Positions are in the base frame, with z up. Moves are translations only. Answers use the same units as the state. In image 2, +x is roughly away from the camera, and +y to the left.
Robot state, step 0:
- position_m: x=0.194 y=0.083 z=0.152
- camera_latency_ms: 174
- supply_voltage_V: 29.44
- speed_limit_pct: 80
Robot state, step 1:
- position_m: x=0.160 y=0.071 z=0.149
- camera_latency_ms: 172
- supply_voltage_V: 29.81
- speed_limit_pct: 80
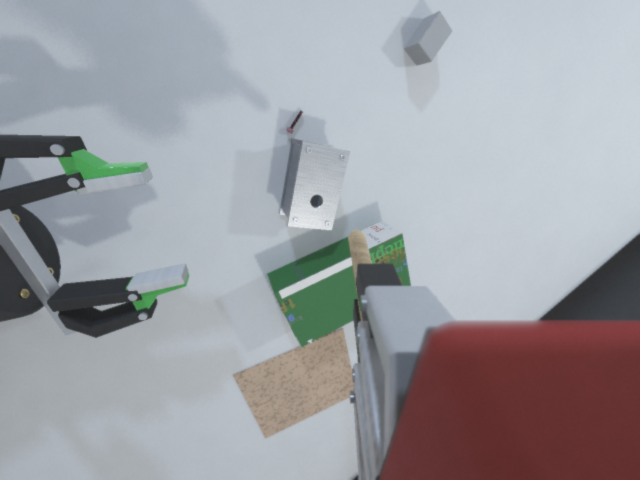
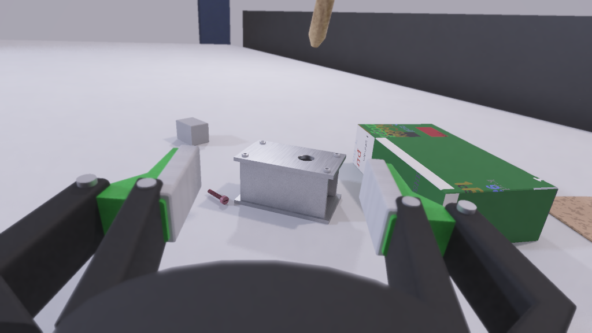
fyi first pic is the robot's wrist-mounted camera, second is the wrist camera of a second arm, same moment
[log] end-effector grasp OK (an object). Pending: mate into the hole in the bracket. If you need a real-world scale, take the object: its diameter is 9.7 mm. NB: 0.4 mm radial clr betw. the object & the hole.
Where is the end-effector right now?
x=0.160 y=0.071 z=0.149
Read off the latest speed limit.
80%
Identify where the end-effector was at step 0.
x=0.194 y=0.083 z=0.152
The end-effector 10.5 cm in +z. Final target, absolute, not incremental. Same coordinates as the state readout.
x=0.160 y=0.071 z=0.254
